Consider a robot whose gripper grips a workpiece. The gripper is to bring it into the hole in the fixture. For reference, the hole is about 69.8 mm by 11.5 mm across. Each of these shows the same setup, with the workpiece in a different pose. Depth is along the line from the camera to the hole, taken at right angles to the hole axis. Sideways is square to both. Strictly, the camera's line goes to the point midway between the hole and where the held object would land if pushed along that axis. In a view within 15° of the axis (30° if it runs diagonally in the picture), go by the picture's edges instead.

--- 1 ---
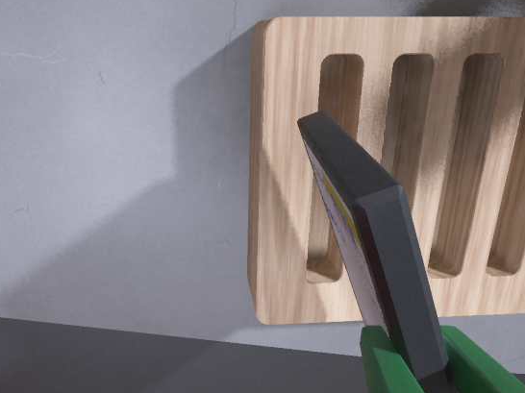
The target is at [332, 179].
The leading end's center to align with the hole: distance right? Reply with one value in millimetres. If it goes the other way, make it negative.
-0.8
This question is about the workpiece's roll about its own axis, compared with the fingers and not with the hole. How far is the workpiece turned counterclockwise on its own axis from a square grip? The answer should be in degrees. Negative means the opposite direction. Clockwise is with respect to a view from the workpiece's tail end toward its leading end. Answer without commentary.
21
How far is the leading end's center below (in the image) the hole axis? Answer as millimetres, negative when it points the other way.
9.0
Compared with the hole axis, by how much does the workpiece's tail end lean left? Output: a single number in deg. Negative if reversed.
4
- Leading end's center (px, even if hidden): [345, 224]
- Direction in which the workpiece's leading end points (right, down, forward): [0.00, -0.38, 0.93]
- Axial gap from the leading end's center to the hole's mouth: 11.8 mm

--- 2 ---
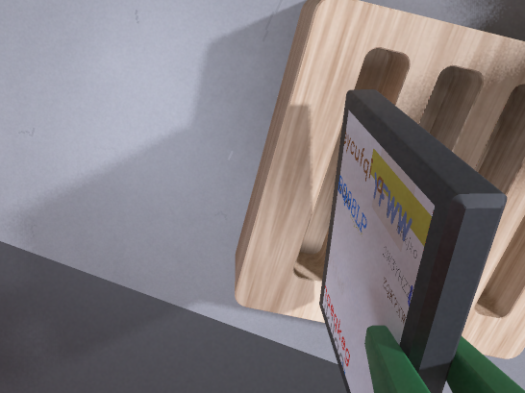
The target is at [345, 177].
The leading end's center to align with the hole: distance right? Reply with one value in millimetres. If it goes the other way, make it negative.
4.6
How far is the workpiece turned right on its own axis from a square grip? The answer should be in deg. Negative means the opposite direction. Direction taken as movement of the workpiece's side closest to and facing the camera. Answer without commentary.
0
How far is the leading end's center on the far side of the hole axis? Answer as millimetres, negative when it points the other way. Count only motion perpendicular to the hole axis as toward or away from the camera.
4.3
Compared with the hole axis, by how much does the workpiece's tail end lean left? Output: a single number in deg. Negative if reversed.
0
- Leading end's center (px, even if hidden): [343, 209]
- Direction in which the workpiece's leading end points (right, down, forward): [-0.03, -0.47, 0.88]
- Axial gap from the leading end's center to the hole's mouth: 8.0 mm

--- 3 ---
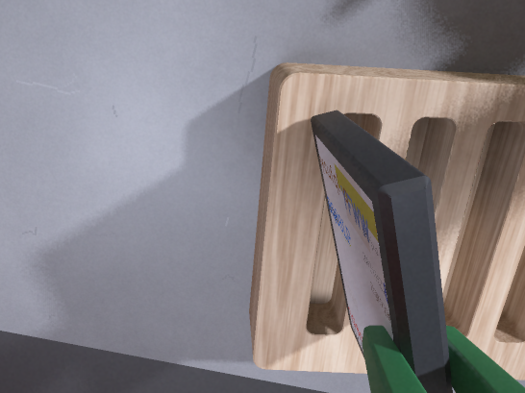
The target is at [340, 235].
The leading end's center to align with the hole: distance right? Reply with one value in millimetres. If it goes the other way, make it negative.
-2.2
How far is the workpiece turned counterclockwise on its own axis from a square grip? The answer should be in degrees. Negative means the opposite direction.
15
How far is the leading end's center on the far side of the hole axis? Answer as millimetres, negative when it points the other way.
-3.3
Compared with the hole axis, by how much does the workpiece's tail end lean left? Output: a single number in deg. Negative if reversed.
-1
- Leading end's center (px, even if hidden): [344, 227]
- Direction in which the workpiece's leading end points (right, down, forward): [0.00, -0.36, 0.93]
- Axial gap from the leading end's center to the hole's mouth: 2.7 mm

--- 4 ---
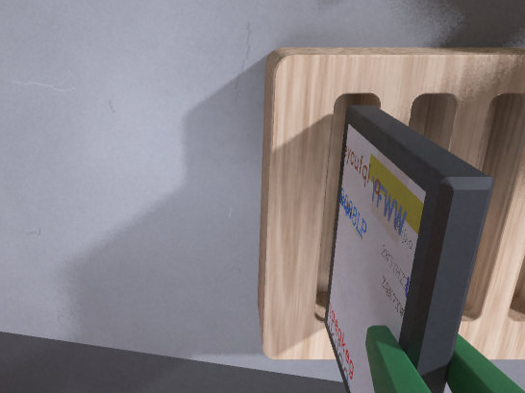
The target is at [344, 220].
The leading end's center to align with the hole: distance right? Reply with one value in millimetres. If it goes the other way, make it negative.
0.0
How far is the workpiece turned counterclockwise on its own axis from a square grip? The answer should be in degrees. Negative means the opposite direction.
0
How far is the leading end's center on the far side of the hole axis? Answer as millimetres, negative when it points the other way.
0.0
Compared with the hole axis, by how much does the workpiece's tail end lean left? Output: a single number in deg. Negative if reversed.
0
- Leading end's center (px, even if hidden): [346, 224]
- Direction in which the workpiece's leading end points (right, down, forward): [0.00, -0.38, 0.93]
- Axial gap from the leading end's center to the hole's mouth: 2.7 mm

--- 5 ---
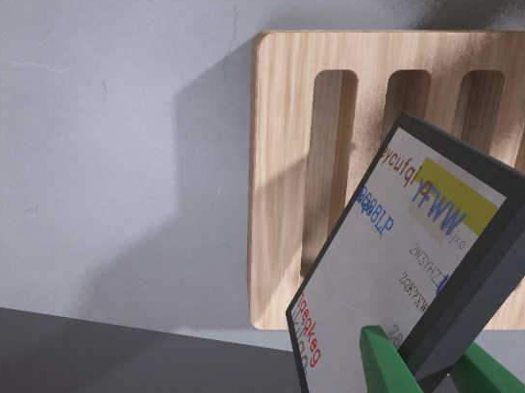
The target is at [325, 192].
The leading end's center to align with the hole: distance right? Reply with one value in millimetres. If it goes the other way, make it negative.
-1.0
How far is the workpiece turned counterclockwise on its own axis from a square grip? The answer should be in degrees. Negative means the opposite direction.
-23
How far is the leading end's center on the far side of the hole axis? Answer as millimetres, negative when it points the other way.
6.2
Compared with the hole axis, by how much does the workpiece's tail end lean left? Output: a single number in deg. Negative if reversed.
0
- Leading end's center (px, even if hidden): [348, 224]
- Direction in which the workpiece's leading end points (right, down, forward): [0.00, -0.38, 0.93]
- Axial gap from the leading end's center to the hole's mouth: 11.6 mm

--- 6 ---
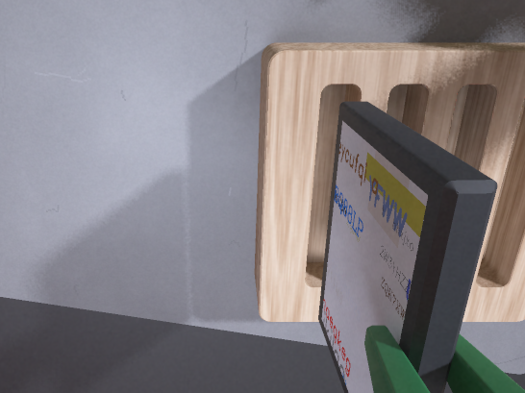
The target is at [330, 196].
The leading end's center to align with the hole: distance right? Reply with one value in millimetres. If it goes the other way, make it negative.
0.8
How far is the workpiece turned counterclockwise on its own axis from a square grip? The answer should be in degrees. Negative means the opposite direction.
0
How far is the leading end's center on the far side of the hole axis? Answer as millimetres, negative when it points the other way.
-2.6
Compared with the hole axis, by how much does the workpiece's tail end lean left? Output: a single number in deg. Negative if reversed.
-2
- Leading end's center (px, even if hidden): [340, 220]
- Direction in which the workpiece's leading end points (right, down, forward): [-0.04, -0.40, 0.92]
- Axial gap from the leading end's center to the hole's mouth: 20.9 mm

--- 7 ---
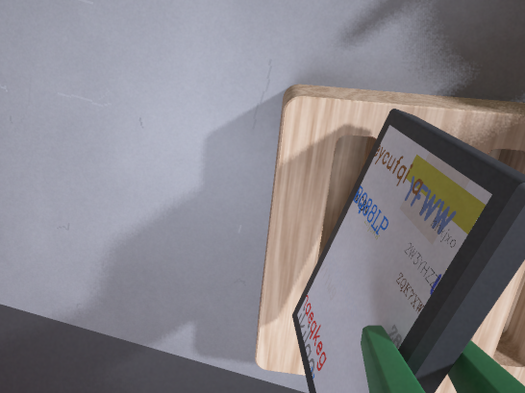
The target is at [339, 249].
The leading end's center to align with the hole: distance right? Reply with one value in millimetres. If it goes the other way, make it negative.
-4.3
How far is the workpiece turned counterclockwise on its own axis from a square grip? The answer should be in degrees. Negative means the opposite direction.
-19
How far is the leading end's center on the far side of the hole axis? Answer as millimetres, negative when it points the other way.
-11.3
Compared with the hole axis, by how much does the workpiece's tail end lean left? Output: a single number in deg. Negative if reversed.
-6
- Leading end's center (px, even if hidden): [347, 224]
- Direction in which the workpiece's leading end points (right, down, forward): [0.00, -0.38, 0.93]
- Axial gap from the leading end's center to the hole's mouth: 8.3 mm

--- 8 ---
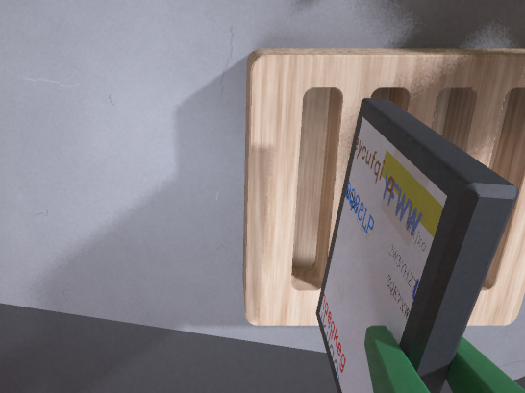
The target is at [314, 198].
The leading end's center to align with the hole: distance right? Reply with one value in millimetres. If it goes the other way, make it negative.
-6.0
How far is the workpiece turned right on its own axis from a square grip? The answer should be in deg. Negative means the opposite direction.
5
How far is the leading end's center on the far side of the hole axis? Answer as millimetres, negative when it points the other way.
-0.5
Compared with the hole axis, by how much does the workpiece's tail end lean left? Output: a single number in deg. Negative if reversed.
2
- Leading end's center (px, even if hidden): [348, 217]
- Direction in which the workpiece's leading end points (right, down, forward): [0.00, -0.42, 0.91]
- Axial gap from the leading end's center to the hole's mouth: 21.9 mm
